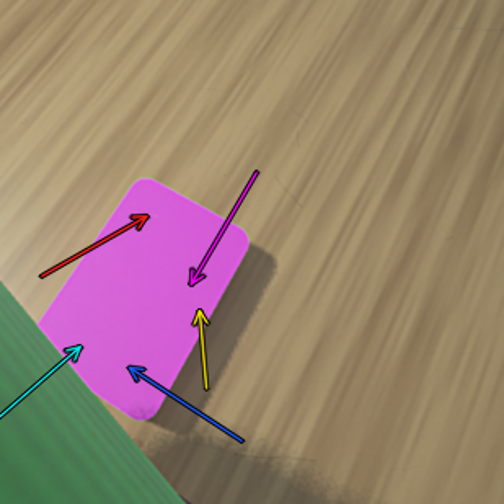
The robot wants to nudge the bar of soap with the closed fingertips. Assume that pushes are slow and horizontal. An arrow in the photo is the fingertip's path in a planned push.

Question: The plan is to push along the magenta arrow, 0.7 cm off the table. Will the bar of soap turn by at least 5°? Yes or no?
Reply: Yes
